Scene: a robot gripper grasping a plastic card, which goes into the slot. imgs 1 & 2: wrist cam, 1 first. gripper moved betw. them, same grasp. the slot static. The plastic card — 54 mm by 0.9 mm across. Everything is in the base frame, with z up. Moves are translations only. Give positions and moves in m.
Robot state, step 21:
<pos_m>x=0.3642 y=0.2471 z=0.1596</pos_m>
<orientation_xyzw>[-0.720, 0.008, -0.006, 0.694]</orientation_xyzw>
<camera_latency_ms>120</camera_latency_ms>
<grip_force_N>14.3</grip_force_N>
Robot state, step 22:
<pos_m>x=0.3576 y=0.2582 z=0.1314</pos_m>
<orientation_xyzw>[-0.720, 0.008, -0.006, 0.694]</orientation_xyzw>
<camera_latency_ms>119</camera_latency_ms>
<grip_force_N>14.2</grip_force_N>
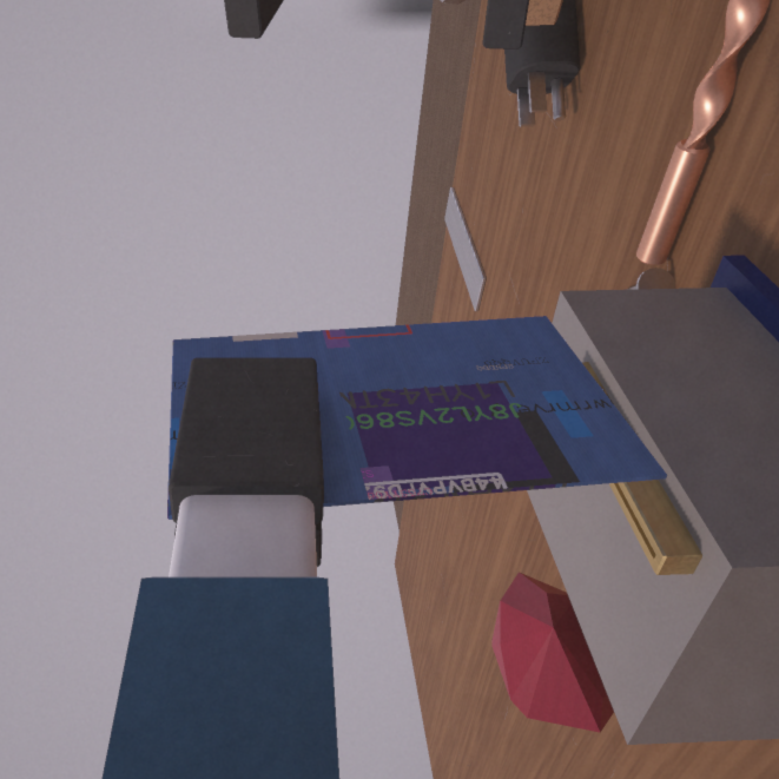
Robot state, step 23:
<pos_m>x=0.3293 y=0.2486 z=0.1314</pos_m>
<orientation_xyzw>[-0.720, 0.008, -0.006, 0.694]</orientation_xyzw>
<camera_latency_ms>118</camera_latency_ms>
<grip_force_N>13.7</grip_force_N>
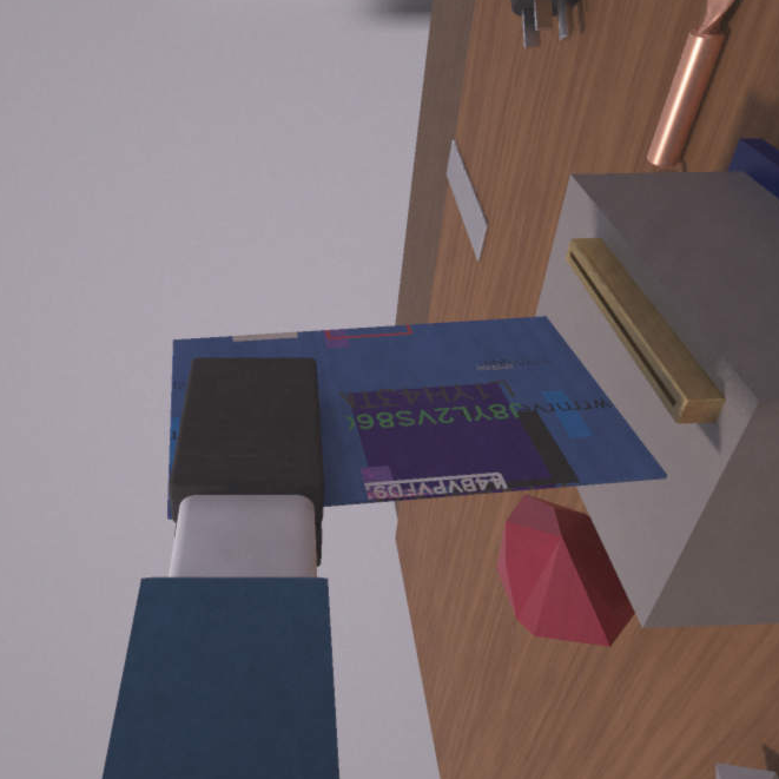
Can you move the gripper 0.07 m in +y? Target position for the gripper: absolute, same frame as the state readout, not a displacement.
x=0.3293 y=0.3186 z=0.1314

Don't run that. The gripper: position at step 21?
x=0.3642 y=0.2471 z=0.1596
